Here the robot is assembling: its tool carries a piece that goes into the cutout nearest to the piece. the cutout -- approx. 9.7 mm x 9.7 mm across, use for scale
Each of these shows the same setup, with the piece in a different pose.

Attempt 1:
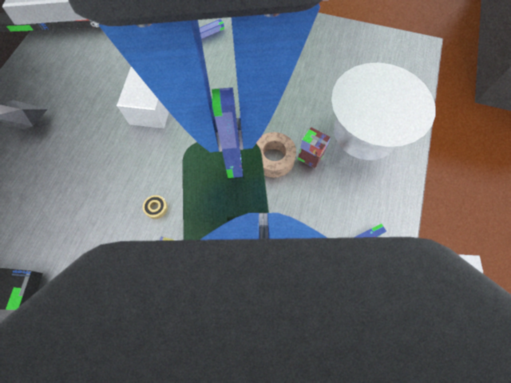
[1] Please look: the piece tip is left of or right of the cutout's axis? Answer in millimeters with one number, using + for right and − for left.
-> 0.0
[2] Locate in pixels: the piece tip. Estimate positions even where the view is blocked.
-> (234, 170)
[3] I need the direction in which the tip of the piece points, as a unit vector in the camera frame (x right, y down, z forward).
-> [0.01, 0.38, 0.93]

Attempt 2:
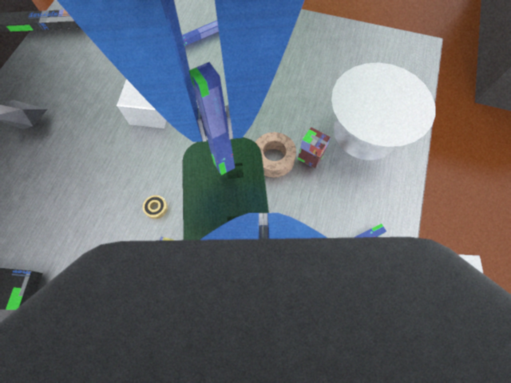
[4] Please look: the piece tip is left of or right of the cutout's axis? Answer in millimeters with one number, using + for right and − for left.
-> -5.3
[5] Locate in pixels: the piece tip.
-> (224, 165)
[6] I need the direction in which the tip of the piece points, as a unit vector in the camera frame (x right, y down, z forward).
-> [0.02, 0.44, 0.90]

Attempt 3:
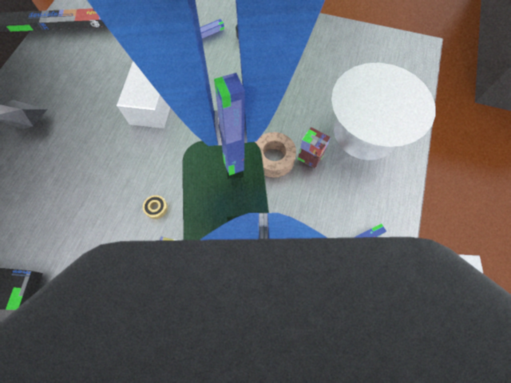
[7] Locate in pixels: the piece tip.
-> (233, 166)
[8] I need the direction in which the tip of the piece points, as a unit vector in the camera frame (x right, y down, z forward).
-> [-0.04, 0.36, 0.93]

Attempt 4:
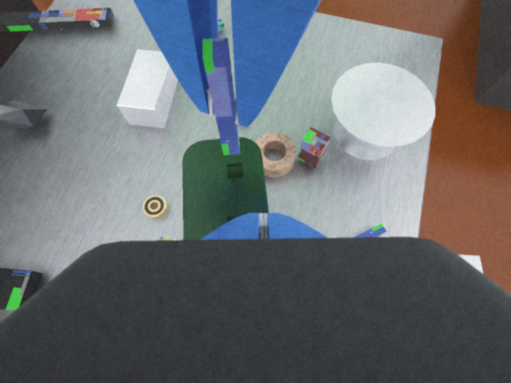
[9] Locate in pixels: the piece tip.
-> (231, 147)
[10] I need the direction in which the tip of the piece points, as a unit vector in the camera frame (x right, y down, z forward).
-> [0.01, 0.38, 0.93]

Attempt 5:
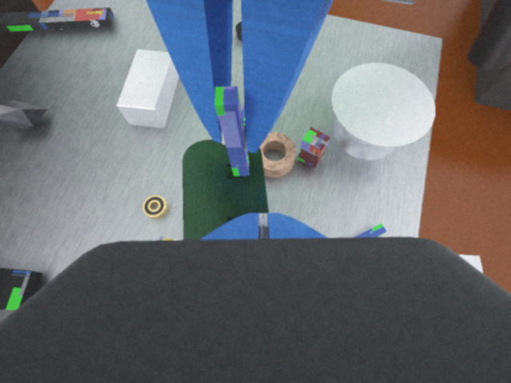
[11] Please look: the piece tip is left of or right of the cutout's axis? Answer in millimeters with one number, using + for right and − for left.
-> 3.9
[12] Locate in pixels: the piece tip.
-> (241, 169)
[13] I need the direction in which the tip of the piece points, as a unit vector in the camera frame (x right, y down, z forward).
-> [0.05, 0.36, 0.93]

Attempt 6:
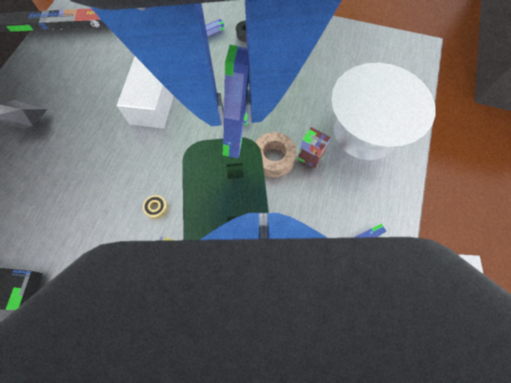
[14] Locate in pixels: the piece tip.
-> (232, 150)
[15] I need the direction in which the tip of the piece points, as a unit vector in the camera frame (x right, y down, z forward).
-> [-0.11, 0.40, 0.91]
